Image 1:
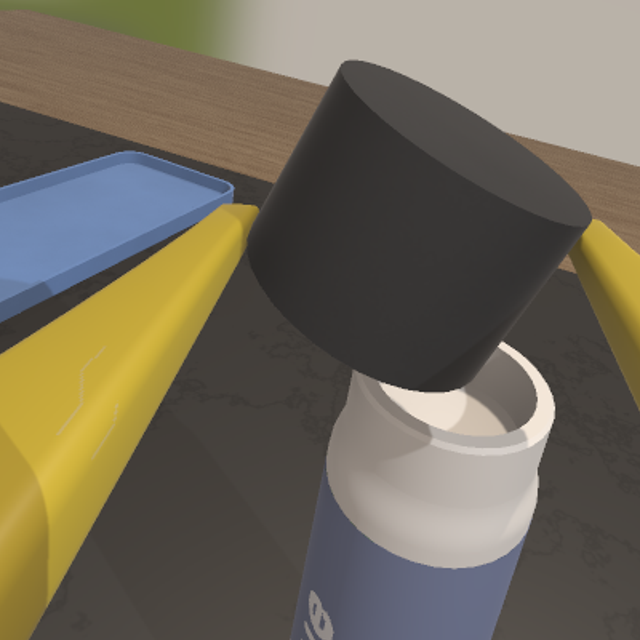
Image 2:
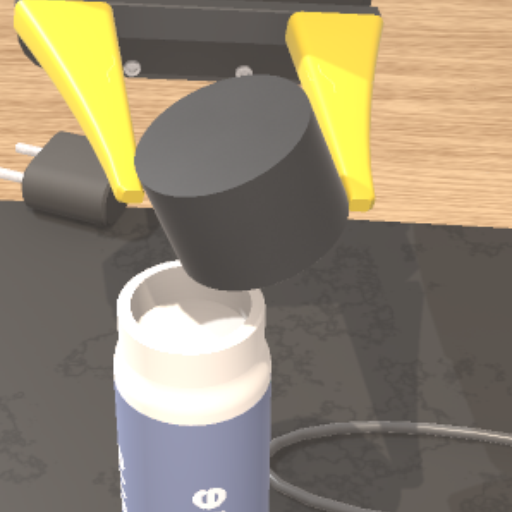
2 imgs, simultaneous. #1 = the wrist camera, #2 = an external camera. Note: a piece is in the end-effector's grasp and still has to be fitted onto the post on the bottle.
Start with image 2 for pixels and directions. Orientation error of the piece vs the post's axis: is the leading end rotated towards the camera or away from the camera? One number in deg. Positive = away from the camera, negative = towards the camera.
3
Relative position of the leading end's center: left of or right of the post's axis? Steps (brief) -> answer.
Leading end at (262, 228), post at (190, 303)
Gap along the axis ≈ 17.5 mm
Pushed straight on, it lands at (262, 282)
Its miss has a component of 71.6 px right
Scale that way ≈ 3.9 px/mm
Offset = 71.6 / 3.9 = 18.4 mm
Final answer: right
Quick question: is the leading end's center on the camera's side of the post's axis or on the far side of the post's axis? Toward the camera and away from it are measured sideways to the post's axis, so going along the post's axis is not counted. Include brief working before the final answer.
Image 2: leading end at (262, 228), post at (190, 303)
Image 1: leading end at (367, 290), post at (455, 375)
Let g be the gap along the axis, d the offset away from image 2's camera, and s the offset to the right in image 2
s ≈ 18.4 mm
In image 2 it looks 18.6 mm out along the axis: 0.77 g + 0.64 d - 0.02 s = 18.6
In image 1 it looks 8.9 mm out along the axis: 0.82 g - 0.57 d - 0.04 s = 8.9
Solving: g = 17.6 mm, d = 8.4 mm
Final answer: far side
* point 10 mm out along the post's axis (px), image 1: (467, 330)
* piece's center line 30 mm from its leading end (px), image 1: (461, 145)
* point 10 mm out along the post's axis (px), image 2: (189, 272)
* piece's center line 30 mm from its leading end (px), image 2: (223, 139)
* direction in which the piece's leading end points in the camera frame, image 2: [0.41, 0.71, 0.57]
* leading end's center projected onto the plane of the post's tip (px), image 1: (350, 375)
